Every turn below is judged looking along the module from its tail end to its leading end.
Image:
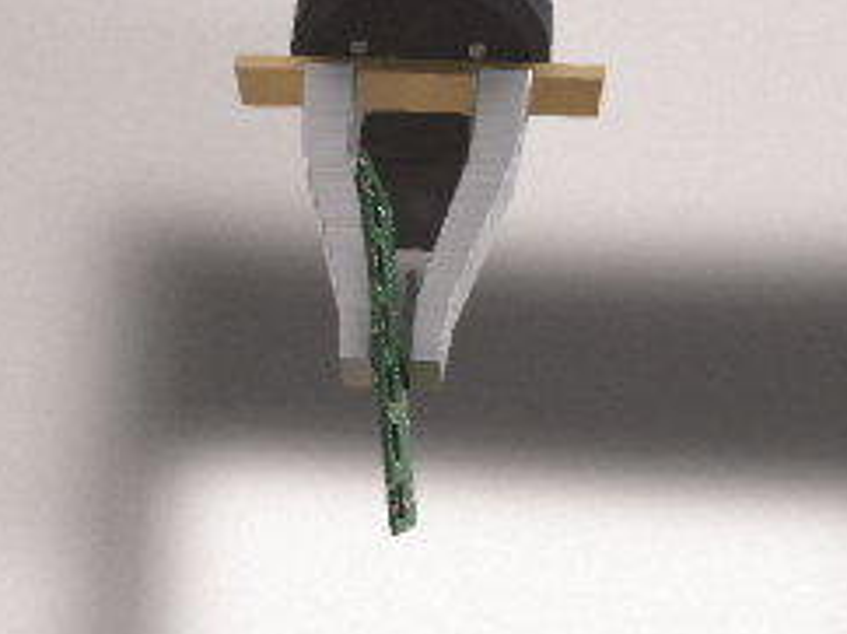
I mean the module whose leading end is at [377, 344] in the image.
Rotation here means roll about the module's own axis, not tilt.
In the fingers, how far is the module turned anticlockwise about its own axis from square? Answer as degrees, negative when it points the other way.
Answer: -8
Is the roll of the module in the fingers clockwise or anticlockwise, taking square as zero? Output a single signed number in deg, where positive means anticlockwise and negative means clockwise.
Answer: -8
